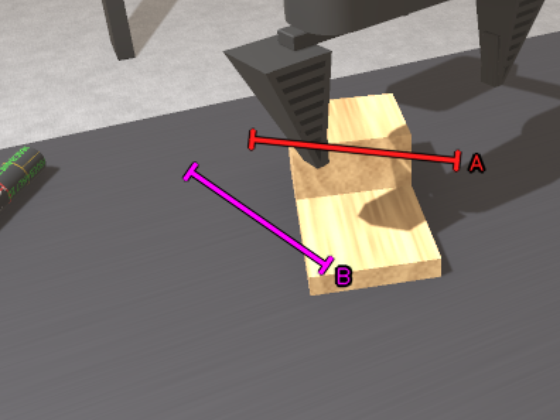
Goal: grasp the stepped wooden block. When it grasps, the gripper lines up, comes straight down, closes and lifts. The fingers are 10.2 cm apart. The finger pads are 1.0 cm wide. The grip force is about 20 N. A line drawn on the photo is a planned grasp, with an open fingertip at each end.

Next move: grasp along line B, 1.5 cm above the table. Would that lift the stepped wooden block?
No
